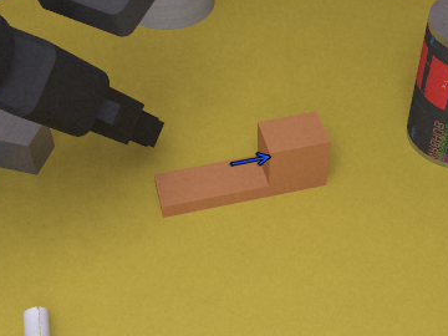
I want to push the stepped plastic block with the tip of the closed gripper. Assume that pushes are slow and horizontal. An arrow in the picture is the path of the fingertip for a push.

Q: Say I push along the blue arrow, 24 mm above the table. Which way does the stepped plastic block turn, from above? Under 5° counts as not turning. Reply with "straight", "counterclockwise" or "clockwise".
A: straight
